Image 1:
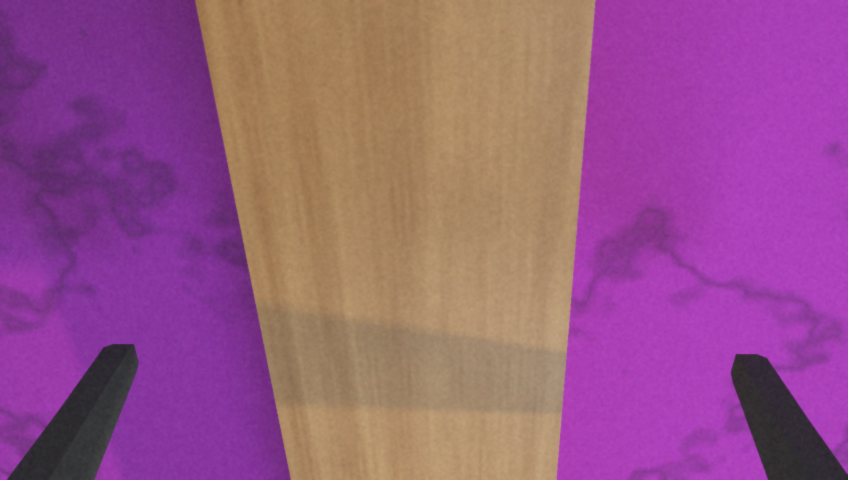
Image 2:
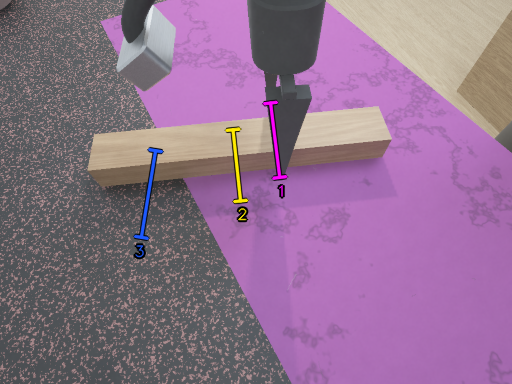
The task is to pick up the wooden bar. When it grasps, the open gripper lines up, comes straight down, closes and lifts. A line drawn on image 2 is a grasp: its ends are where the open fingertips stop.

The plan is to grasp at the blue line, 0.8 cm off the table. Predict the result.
A finger hits the wooden bar on the way in.

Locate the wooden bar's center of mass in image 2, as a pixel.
(241, 146)
